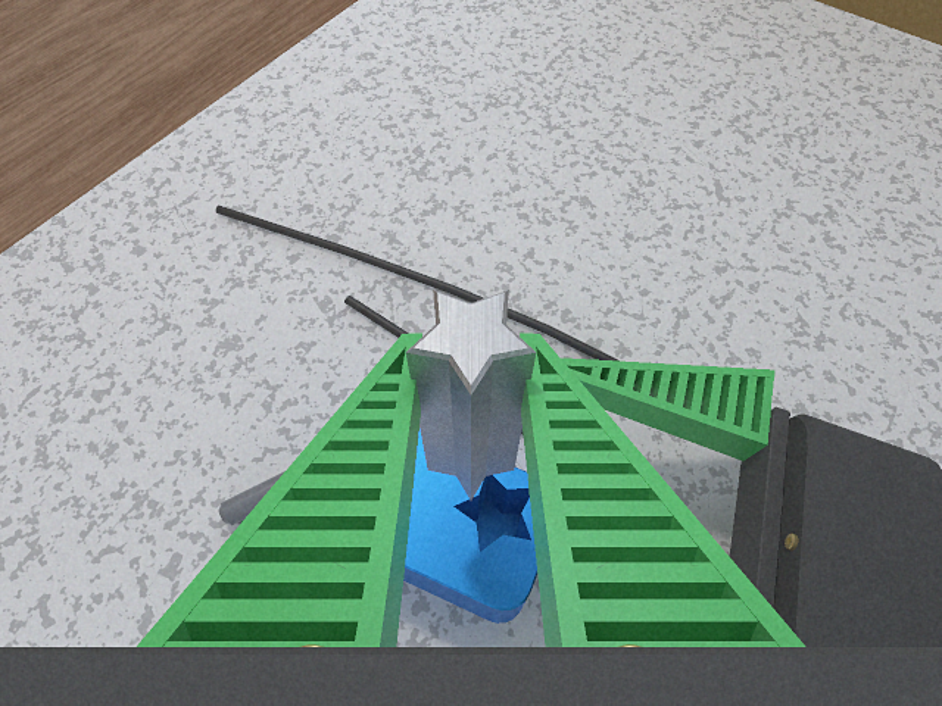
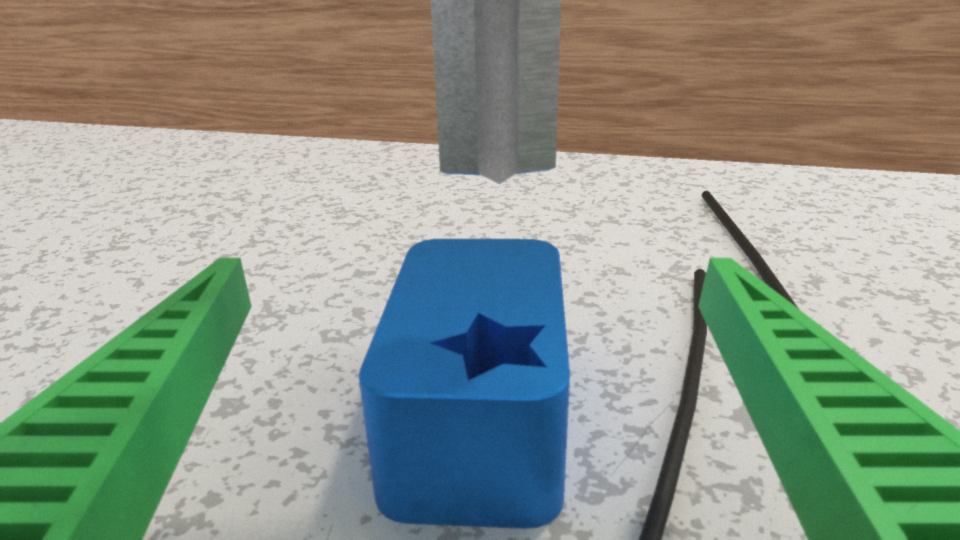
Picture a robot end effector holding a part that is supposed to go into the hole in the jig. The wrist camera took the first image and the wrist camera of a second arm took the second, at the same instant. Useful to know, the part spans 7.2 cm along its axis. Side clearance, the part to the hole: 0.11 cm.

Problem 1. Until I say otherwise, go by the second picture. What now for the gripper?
Turn the part 23.5 degrees clockwise, as seen from its top. Move the part 1 mm left and 10 mm closer to the camera. Then push it straight in.
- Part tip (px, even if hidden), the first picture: [471, 457]
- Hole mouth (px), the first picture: [497, 510]
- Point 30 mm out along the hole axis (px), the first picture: [500, 484]
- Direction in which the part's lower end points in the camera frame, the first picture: [0.00, 0.49, 0.87]
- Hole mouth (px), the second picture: [493, 344]
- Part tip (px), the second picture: [497, 167]
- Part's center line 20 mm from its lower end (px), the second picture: [495, 76]
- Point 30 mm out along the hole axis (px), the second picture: [491, 228]
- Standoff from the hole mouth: 40 mm
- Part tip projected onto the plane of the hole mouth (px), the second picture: [498, 321]
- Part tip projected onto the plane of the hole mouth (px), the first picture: [470, 496]
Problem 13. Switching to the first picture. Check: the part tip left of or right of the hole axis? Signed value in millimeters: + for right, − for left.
-10
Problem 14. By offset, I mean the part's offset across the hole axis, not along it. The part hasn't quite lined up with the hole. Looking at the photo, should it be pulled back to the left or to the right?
It should be pulled back to the right.
